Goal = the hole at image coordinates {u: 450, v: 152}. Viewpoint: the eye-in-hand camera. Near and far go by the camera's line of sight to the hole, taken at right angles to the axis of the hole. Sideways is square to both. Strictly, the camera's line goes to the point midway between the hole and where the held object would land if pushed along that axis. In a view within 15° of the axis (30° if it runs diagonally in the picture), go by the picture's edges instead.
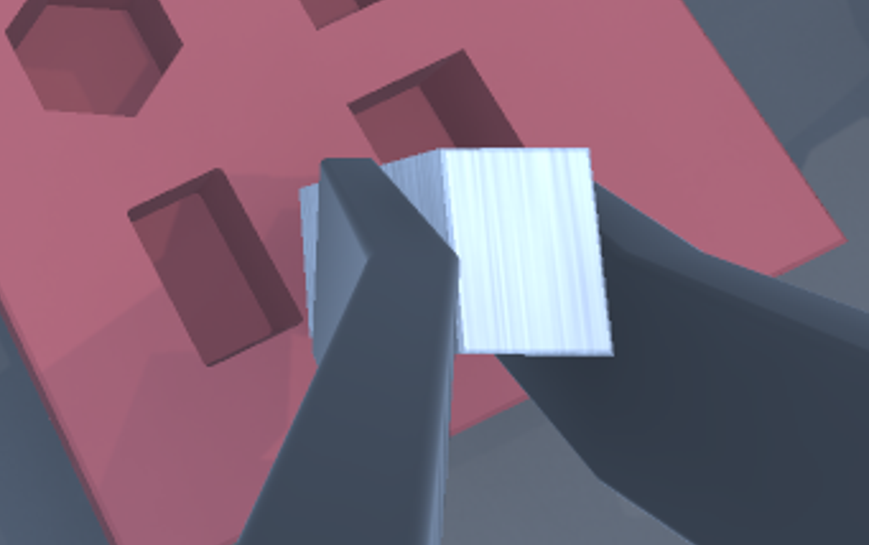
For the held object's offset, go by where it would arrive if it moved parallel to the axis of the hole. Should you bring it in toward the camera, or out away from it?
Out away from it
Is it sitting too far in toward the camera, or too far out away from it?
Too far in toward the camera
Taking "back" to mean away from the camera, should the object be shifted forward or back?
back
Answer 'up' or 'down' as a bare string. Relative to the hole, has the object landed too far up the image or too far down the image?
down
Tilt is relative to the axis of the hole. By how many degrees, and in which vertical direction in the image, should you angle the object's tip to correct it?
5° down
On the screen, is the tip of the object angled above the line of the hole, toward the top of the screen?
Yes
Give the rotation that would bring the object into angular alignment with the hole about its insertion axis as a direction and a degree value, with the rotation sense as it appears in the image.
anticlockwise 25 deg
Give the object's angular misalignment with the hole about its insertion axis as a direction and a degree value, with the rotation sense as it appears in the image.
clockwise 25 deg
